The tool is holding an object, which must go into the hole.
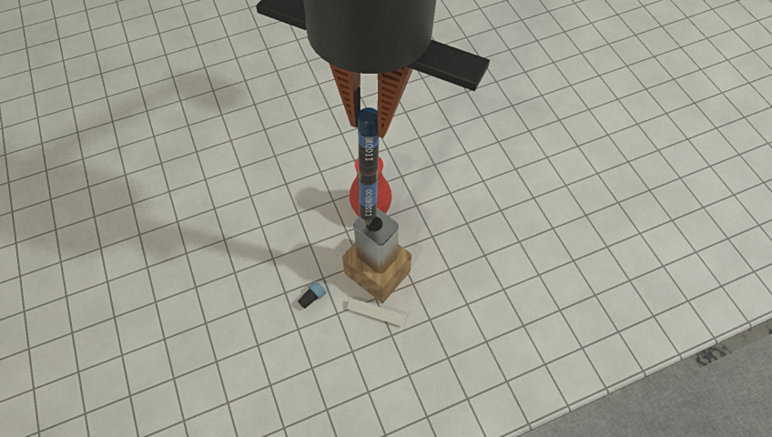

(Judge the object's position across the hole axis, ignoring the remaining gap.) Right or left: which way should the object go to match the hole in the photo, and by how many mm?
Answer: Right, 5.7 mm

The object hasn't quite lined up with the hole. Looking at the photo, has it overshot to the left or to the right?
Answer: It has overshot to the left.

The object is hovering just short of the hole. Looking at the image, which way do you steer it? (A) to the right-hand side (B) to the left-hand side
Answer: A

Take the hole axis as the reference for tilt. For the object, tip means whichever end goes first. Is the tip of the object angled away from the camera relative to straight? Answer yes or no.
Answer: no

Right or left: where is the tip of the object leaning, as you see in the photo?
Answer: left

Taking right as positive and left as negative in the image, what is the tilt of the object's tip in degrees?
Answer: -2°

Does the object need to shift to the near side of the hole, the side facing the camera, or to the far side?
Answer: far

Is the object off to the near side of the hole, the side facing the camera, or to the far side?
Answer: near
